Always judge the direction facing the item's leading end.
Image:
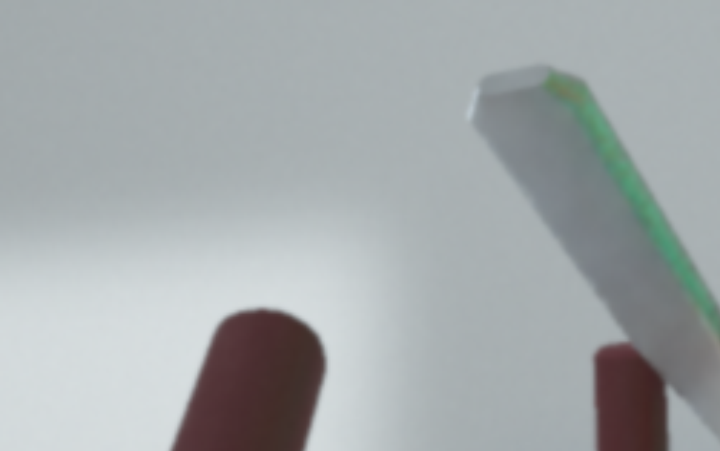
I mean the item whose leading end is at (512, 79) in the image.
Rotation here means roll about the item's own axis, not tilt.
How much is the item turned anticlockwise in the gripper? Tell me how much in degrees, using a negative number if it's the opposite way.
9
